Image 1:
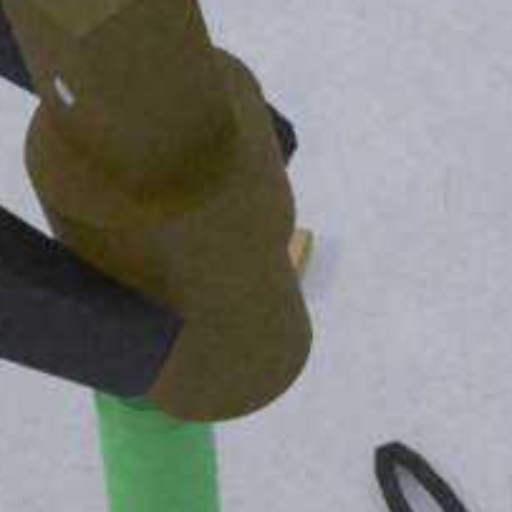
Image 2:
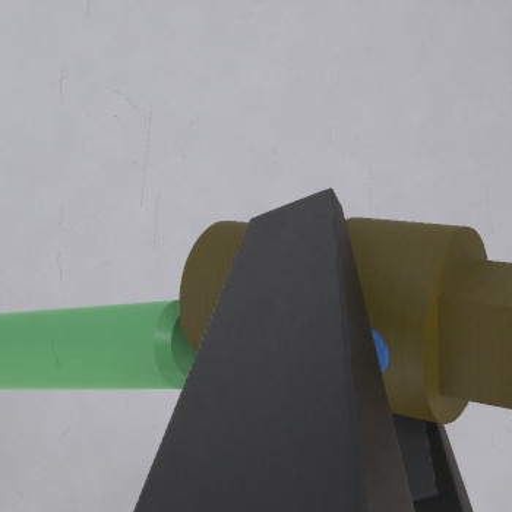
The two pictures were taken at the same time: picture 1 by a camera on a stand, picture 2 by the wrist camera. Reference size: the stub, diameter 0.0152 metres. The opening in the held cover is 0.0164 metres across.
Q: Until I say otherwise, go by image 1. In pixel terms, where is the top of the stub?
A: x=151, y=378
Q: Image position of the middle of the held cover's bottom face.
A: x=221, y=347
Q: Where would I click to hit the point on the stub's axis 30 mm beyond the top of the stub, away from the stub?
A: x=134, y=210
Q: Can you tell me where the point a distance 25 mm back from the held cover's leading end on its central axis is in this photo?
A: x=177, y=223
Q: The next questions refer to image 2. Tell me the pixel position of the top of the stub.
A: x=191, y=343
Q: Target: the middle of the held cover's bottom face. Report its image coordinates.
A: x=219, y=289
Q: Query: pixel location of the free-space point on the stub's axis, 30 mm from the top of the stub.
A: x=349, y=337
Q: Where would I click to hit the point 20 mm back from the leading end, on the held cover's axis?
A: x=324, y=304
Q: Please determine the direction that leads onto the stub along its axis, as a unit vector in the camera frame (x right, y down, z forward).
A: [-0.82, 0.12, 0.56]
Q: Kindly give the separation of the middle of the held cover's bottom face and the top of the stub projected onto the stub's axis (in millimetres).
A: 4.7 mm
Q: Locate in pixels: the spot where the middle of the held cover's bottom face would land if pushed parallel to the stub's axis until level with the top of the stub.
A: x=197, y=291
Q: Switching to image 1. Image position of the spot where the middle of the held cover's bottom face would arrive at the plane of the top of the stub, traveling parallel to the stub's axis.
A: x=223, y=372
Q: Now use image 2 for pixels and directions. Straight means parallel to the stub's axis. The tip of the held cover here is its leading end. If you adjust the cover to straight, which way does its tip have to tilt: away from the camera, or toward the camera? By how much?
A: Away from the camera, 2 degrees
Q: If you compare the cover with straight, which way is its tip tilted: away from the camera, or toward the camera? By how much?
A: Toward the camera, 2 degrees
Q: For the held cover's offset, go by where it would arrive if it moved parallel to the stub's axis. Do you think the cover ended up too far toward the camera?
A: No
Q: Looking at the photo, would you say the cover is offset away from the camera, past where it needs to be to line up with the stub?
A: Yes
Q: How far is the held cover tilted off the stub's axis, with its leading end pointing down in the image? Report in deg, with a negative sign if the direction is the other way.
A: -11
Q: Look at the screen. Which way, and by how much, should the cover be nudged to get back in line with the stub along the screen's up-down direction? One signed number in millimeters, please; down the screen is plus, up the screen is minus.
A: +8.9 mm
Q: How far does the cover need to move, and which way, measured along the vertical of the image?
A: 8.9 mm toward the bottom
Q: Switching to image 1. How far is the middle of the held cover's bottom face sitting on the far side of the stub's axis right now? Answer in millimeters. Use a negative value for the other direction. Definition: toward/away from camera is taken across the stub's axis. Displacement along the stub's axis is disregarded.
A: 0.0
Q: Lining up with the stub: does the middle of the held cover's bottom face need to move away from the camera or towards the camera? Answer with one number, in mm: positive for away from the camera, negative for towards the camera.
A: 0.0
